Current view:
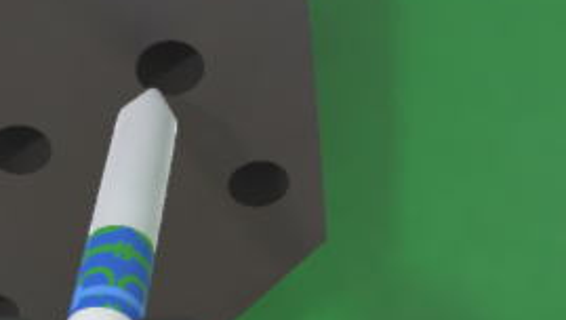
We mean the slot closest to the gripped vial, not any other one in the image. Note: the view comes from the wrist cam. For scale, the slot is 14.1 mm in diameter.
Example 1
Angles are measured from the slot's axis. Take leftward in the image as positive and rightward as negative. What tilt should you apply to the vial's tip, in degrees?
9°

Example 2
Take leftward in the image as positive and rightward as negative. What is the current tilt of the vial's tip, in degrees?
-9°

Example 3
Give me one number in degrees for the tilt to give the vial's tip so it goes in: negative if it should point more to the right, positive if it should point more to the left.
+9°

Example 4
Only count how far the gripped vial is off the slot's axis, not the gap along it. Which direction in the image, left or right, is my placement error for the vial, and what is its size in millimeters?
Left, 3.8 mm

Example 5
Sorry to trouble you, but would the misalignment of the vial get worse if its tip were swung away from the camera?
Yes

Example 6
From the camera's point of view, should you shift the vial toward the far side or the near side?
The near side

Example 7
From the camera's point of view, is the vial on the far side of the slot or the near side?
The far side

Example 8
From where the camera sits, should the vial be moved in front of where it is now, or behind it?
in front
